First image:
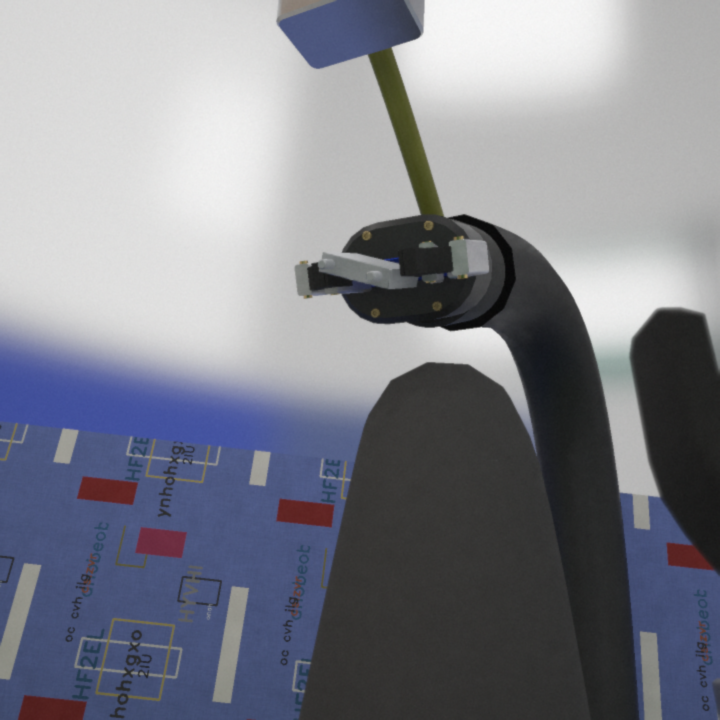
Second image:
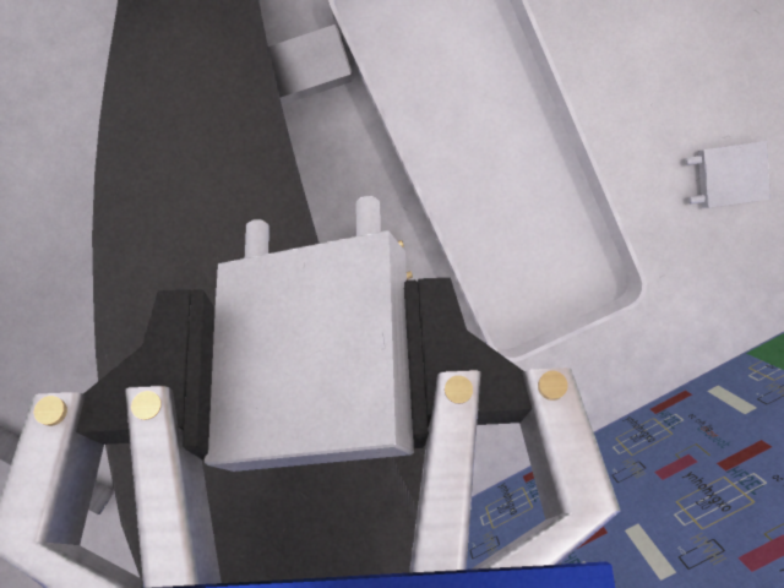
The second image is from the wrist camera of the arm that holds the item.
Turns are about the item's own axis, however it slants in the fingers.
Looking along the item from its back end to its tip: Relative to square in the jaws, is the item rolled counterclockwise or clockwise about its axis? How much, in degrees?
20° counterclockwise
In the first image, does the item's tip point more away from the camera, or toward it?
Toward
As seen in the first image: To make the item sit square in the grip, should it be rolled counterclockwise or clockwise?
Counterclockwise
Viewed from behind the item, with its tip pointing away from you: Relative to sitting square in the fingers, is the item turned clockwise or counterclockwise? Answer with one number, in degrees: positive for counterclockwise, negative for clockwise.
20
